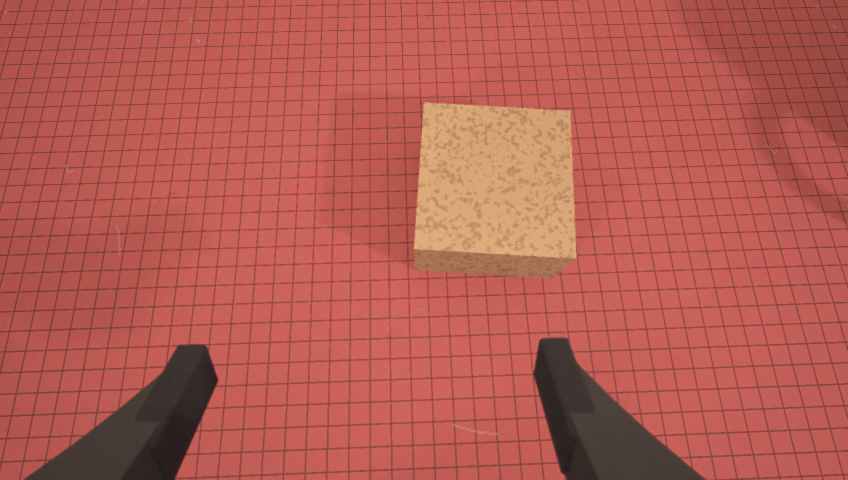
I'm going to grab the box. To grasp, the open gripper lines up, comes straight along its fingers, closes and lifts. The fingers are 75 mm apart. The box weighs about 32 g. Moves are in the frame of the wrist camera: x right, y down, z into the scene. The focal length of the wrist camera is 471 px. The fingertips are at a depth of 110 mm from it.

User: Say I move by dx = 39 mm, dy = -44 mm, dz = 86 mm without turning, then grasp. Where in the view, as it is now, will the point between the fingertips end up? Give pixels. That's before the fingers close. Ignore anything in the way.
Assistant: [490, 200]

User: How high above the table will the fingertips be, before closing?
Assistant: 21 mm

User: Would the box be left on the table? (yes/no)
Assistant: no
